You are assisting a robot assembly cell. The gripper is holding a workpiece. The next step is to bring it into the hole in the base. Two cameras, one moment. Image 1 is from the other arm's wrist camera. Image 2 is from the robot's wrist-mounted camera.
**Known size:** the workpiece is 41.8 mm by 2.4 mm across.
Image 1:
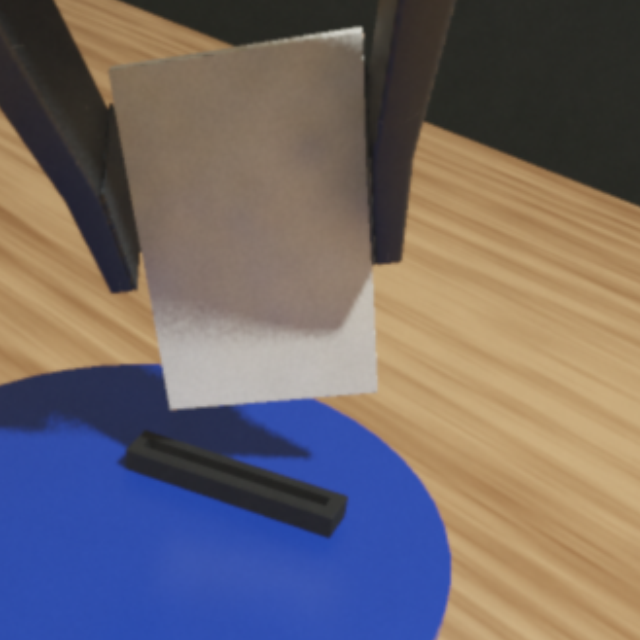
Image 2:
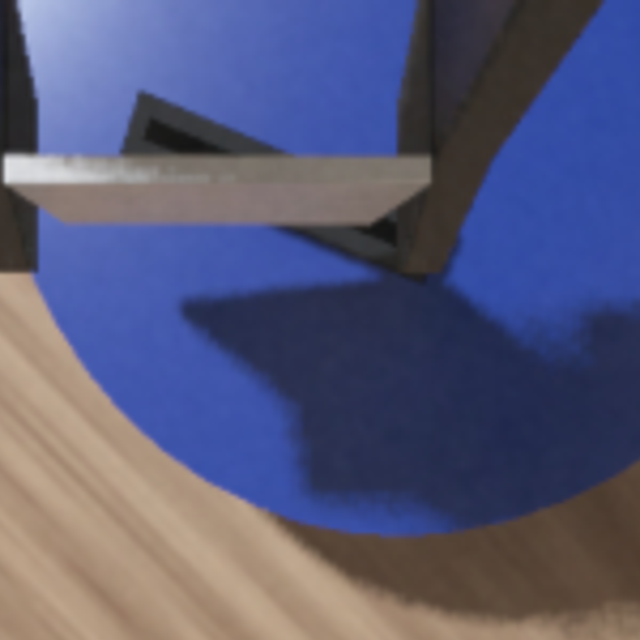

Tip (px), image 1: (272, 398)
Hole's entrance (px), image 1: (234, 471)
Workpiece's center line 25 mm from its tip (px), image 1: (258, 279)
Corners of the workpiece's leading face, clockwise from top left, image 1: (172, 404), (377, 386), (377, 392), (170, 409)
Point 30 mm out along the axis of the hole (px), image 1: (242, 342)
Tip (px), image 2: (217, 214)
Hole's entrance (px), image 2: (280, 185)
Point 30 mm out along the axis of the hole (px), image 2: (246, 149)
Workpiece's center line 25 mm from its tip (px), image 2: (217, 200)
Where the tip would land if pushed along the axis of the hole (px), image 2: (236, 228)
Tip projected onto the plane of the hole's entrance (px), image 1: (266, 458)
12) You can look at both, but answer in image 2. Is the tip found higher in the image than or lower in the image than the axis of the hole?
Lower
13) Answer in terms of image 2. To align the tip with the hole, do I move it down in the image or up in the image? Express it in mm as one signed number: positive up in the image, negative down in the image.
5
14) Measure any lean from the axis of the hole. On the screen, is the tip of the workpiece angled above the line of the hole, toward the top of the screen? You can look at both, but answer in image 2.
Yes
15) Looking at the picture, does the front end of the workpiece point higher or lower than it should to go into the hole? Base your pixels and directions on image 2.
higher
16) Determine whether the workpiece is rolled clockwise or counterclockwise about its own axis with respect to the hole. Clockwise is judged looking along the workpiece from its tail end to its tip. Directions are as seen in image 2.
Counterclockwise
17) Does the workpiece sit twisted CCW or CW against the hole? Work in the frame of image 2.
It sits twisted 21° CCW.
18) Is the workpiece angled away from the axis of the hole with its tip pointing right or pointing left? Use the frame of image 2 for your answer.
Left
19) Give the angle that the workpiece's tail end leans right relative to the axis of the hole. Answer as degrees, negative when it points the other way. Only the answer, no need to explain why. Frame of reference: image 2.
10
